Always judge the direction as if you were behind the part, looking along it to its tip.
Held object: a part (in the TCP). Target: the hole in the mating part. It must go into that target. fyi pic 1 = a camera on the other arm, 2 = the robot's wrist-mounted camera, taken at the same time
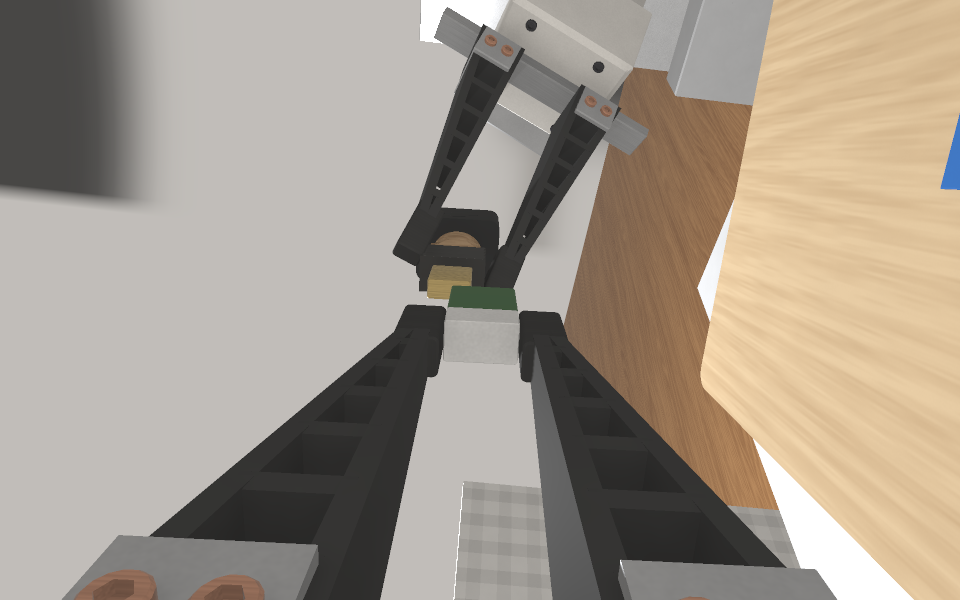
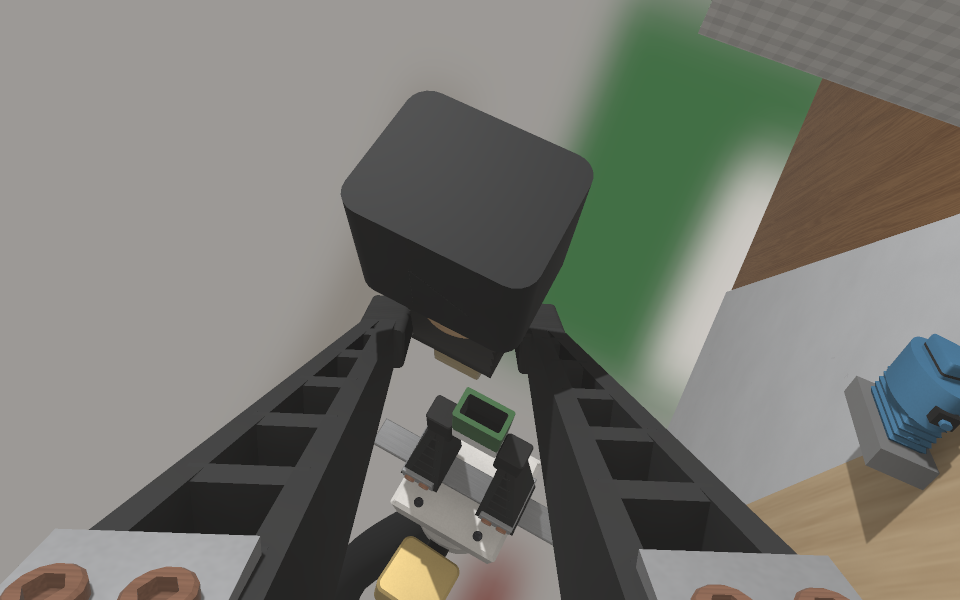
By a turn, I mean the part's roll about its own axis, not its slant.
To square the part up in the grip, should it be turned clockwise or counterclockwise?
counterclockwise
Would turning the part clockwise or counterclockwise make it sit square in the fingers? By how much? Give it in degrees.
26 degrees counterclockwise
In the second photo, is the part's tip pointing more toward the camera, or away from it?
away
